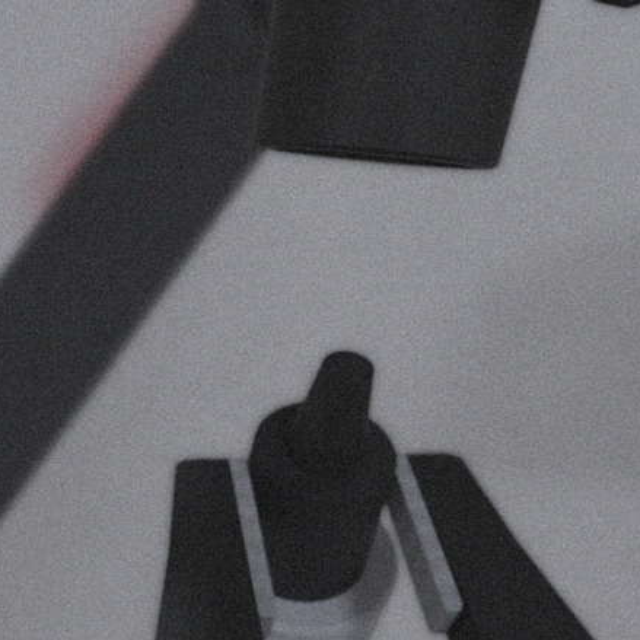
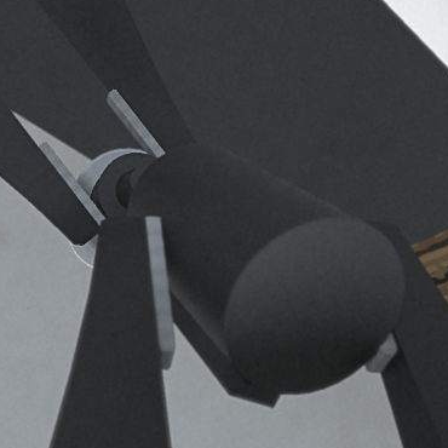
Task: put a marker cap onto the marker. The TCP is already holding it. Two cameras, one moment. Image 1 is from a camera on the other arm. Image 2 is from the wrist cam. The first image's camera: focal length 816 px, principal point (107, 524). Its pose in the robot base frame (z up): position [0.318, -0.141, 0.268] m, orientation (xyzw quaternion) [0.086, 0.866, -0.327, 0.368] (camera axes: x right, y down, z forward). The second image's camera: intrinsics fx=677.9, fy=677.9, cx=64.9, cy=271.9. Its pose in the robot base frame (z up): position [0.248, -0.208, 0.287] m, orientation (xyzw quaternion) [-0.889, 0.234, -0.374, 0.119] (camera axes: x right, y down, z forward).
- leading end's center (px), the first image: (370, 158)
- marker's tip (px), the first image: (348, 366)
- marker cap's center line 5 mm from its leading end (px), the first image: (385, 87)
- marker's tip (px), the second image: (144, 180)
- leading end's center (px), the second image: (191, 209)
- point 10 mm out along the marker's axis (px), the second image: (152, 167)
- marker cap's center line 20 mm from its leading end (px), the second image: (256, 262)
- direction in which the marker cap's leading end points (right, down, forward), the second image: [-0.20, -0.38, 0.90]
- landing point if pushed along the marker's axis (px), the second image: (173, 222)
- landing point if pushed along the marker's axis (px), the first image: (332, 307)
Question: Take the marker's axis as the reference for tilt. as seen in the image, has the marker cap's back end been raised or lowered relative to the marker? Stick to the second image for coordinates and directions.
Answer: it's been lowered.
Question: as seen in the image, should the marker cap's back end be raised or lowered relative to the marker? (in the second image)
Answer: it should be raised.
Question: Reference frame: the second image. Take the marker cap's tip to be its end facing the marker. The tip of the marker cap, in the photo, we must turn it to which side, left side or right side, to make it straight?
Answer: right
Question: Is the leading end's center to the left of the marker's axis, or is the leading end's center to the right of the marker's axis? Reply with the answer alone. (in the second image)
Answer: right
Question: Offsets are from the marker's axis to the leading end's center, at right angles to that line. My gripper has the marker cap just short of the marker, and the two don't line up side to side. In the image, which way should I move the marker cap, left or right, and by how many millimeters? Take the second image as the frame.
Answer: Left, 5 mm
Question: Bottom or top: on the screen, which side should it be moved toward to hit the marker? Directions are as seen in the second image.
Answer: top
